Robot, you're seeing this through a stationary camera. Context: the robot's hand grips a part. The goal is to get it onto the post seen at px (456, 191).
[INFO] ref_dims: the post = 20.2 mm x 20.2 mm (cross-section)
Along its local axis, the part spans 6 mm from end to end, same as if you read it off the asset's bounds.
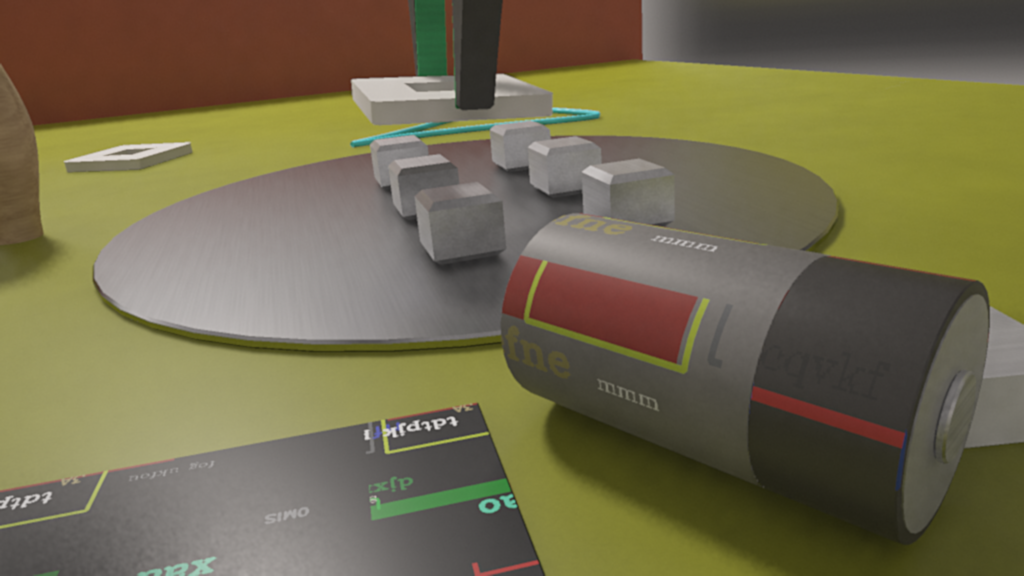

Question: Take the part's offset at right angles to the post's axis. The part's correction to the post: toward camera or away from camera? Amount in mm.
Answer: Toward camera, 20.7 mm.
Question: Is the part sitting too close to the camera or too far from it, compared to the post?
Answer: Too far
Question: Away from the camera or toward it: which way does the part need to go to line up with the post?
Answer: toward
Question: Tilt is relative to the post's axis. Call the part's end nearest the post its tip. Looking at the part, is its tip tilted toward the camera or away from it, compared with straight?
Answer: away
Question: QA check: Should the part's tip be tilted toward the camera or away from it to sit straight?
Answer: The tip should be tilted 2° toward the camera.
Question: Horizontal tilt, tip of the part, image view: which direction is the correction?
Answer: Right
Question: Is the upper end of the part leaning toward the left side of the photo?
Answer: No
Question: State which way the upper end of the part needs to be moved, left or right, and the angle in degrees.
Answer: Left, 4 degrees
